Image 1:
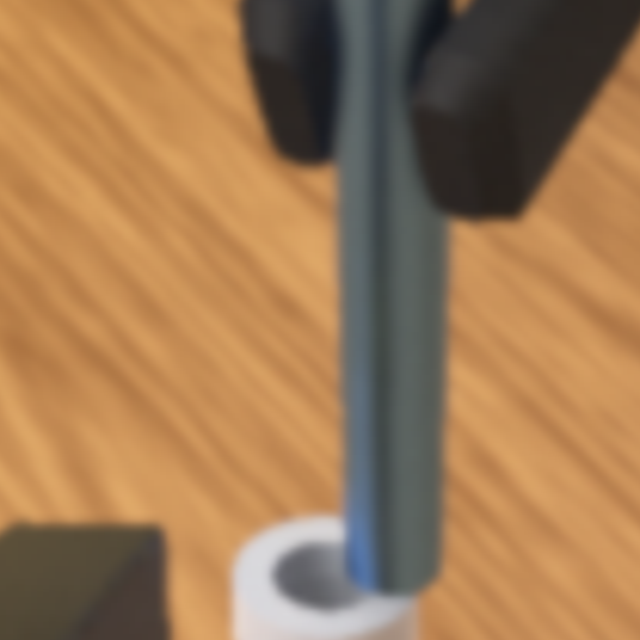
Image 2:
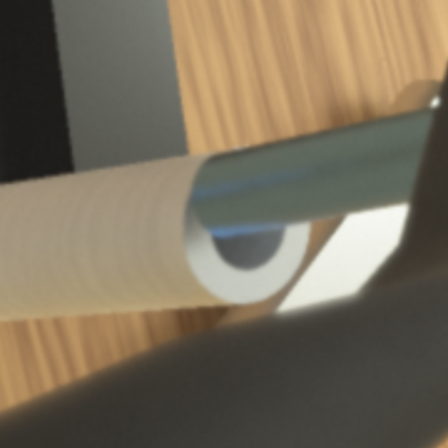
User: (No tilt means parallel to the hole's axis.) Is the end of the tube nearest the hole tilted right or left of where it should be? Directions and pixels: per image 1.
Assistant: right
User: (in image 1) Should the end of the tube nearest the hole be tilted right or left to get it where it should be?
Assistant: left
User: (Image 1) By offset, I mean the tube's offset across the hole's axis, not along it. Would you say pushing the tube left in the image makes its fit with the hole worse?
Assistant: No
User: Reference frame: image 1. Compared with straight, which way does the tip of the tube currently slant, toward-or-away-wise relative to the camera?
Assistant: Away from the camera
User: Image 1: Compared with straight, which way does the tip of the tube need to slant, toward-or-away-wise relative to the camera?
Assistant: Toward the camera
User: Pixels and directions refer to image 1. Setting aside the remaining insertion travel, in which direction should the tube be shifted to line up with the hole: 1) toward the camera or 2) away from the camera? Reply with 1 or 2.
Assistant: 2
